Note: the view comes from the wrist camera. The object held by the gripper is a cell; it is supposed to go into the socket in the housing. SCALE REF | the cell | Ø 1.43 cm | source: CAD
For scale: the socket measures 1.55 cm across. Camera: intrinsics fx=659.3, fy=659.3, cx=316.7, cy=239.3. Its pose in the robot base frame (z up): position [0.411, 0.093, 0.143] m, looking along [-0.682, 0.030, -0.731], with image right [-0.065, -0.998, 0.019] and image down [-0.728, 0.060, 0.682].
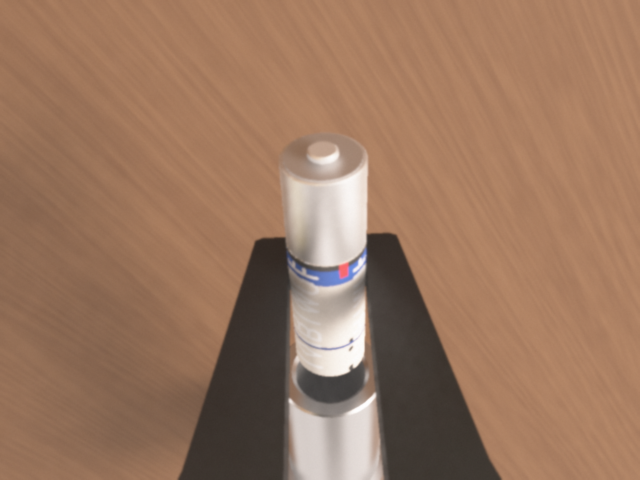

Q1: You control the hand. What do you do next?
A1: It's lined up and straight, so guide it straight in.
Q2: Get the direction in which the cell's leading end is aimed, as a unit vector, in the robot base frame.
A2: [-1.00, 0.03, 0.00]
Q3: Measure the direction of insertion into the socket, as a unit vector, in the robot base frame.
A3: [-1.00, 0.03, 0.00]
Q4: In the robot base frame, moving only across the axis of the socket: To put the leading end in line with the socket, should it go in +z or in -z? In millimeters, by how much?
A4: 0 mm
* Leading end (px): [330, 348]
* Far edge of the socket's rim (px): [329, 342]
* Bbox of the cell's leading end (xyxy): [296, 322, 363, 377]
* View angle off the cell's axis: 37°
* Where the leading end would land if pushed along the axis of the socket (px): [331, 370]
